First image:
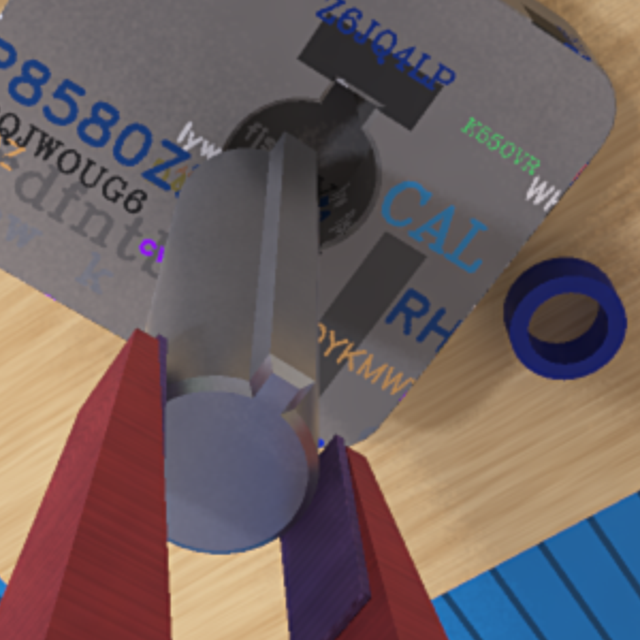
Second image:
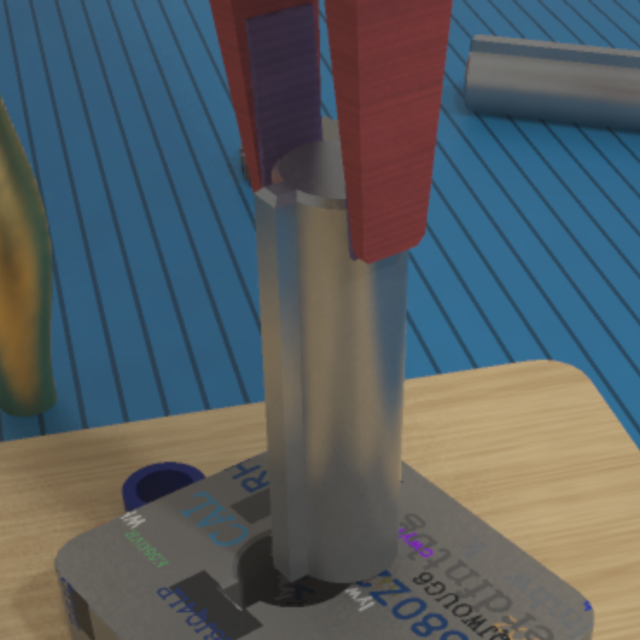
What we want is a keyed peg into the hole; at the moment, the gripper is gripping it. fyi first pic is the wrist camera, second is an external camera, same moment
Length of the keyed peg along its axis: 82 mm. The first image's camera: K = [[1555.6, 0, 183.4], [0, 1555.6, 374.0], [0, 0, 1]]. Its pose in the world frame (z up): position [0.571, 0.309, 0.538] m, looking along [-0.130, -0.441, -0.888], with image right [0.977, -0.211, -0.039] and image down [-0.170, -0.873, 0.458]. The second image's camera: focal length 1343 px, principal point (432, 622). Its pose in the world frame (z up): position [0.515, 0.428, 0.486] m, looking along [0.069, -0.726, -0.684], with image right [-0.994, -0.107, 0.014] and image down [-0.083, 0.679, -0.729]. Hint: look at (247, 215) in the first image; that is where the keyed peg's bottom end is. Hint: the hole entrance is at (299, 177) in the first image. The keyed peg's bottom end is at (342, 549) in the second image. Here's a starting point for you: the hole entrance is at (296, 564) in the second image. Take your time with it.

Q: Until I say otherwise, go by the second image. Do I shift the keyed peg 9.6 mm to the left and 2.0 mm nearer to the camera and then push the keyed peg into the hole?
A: Not yet. Swing the keyed peg's back end 2° further from the camera, pivoting on its tip. Then make that move, and slide it straight in.
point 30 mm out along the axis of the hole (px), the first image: (305, 251)
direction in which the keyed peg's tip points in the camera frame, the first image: [0.08, -0.44, 0.90]
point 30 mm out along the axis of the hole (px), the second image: (287, 443)
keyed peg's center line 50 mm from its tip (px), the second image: (342, 339)
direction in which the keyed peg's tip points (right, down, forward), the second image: [-0.04, 0.70, 0.71]
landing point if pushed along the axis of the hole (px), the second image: (343, 555)
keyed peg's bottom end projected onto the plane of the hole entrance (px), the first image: (247, 210)

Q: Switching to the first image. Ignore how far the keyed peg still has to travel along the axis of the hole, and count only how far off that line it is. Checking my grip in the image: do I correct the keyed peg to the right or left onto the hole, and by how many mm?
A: Right, 8.3 mm

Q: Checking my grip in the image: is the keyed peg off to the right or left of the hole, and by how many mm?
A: Left, 8.3 mm
